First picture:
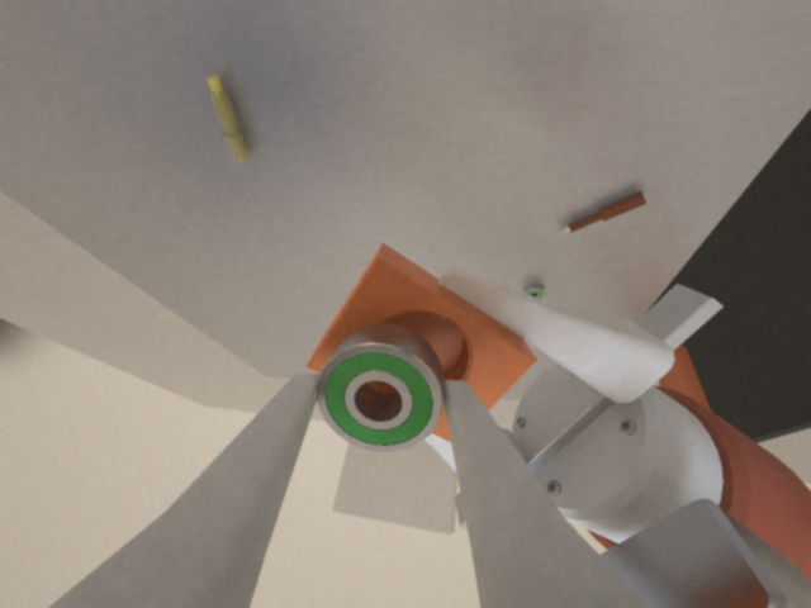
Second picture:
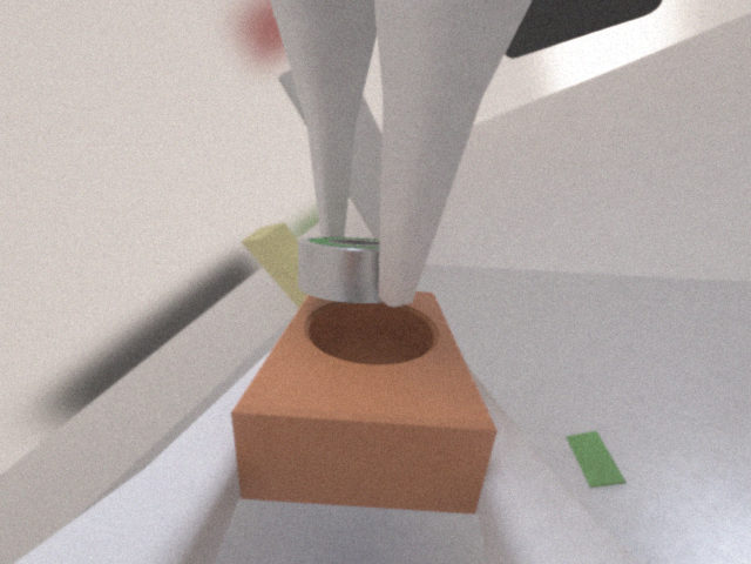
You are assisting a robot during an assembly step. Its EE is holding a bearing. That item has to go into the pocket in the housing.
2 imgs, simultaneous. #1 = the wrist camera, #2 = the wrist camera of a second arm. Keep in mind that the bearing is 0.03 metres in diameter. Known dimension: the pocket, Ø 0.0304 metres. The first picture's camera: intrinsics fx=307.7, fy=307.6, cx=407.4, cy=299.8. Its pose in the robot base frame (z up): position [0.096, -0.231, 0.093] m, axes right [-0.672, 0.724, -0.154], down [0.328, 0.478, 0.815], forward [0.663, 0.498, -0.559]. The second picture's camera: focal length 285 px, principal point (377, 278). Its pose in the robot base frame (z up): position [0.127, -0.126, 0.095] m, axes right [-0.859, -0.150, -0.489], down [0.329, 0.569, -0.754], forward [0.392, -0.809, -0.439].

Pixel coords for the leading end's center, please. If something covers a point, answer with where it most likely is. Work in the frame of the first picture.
(386, 375)
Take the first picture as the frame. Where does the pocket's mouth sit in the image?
(416, 361)
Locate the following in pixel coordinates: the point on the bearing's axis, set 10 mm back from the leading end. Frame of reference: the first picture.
(379, 398)
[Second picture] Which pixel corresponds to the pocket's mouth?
(372, 324)
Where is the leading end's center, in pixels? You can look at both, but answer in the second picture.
(358, 285)
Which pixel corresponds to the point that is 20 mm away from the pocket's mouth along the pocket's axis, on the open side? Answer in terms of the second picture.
(378, 243)
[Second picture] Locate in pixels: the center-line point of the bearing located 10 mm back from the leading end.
(359, 247)
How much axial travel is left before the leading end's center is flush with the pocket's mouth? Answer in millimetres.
7 mm
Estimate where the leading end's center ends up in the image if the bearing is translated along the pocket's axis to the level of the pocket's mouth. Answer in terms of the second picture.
(356, 310)
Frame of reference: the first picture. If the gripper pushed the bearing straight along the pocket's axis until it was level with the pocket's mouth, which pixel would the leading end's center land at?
(387, 360)
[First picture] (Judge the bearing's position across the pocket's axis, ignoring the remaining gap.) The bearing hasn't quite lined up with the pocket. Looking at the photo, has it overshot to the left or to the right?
It has overshot to the left.
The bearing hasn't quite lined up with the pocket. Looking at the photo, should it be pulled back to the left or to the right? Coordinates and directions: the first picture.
It should be pulled back to the right.
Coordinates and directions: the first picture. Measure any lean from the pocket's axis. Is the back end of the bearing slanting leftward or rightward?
It slants leftward.
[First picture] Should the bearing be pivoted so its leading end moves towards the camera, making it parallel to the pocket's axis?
Yes
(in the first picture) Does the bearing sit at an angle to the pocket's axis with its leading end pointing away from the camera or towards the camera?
Away
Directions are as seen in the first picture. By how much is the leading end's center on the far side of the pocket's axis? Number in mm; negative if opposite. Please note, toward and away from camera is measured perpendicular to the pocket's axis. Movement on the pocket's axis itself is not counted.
0
